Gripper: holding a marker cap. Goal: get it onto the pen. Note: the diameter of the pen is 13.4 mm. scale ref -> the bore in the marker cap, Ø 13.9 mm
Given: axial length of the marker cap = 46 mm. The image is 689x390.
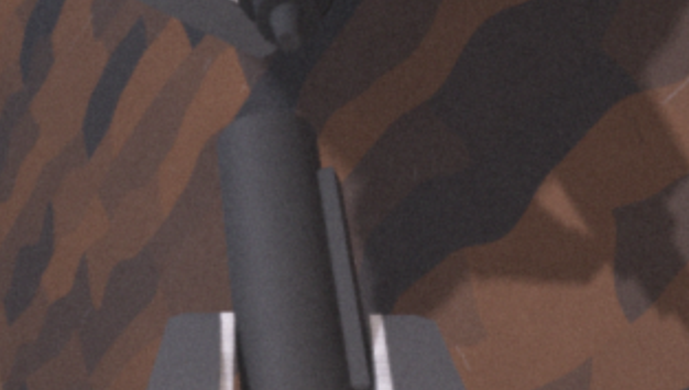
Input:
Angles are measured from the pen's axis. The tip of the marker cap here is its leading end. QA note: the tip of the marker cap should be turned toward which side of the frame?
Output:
Right
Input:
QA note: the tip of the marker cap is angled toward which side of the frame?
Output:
Left
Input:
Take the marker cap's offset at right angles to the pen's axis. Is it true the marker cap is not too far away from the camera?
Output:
No
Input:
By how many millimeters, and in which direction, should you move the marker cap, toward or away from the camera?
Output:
2.6 mm toward the camera
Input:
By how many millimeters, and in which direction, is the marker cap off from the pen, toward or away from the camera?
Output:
2.6 mm away from the camera
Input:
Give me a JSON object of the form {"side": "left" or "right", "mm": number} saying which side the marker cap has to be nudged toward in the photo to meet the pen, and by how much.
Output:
{"side": "right", "mm": 4.7}
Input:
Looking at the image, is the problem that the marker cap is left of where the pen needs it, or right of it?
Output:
It's left of it.
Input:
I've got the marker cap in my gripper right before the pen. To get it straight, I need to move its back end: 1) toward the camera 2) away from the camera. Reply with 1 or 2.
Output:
1
